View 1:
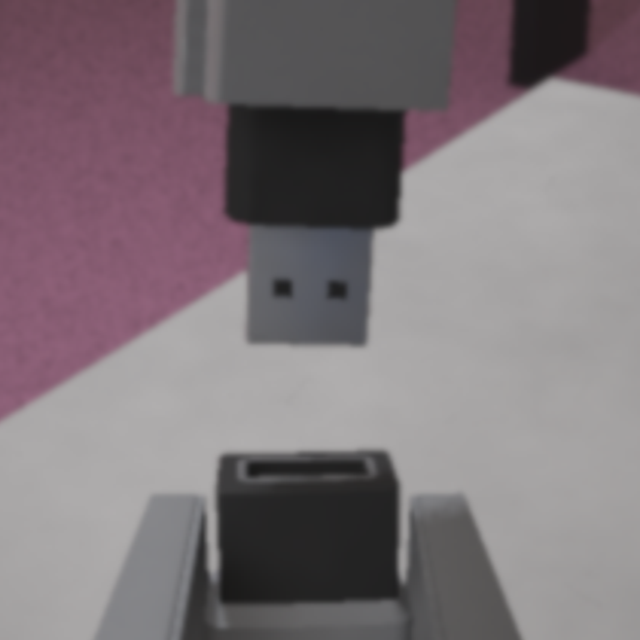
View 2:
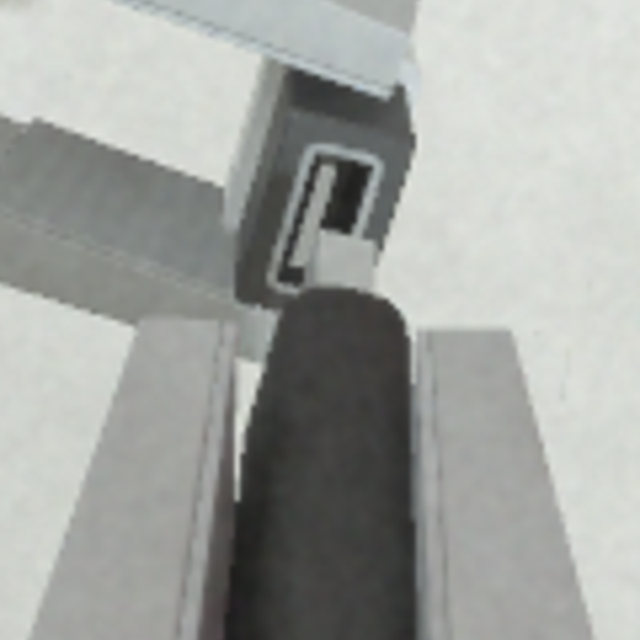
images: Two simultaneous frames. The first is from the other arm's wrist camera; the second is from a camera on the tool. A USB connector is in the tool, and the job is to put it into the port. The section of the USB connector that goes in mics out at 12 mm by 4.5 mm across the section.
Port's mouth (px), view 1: [306, 468]
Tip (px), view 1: [305, 340]
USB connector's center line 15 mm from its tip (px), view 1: [312, 190]
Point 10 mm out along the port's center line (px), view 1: [305, 376]
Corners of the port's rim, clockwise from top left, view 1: [245, 460], [364, 458], [369, 475], [244, 478]
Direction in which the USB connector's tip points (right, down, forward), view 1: [-0.05, 0.99, 0.11]
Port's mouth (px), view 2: [324, 224]
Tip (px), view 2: [327, 301]
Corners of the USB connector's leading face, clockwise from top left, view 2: [318, 227], [377, 240], [335, 371], [279, 358]
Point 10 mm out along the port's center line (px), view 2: [326, 278]
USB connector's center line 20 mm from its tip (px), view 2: [321, 452]
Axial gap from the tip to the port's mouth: 13.8 mm
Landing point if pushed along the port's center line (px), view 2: [323, 224]
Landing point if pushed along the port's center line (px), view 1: [306, 468]
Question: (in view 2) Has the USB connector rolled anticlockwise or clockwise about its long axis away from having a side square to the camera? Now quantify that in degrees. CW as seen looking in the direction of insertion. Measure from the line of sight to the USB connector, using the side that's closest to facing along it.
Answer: 13° clockwise
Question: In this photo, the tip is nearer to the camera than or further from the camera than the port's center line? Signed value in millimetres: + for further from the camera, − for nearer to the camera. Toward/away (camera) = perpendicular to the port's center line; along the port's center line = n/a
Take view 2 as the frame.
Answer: 0.0
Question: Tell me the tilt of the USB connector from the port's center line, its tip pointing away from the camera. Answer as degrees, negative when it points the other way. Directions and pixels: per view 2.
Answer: -2
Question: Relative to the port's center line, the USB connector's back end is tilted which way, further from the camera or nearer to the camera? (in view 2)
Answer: Further
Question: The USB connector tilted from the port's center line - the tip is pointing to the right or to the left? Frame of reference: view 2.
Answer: Right
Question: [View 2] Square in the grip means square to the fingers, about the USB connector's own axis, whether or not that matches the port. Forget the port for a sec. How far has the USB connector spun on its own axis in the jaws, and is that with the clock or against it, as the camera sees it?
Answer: 13 degrees with the clock
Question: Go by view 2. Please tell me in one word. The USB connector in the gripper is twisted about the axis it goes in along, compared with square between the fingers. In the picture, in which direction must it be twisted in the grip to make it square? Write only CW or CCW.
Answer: CCW
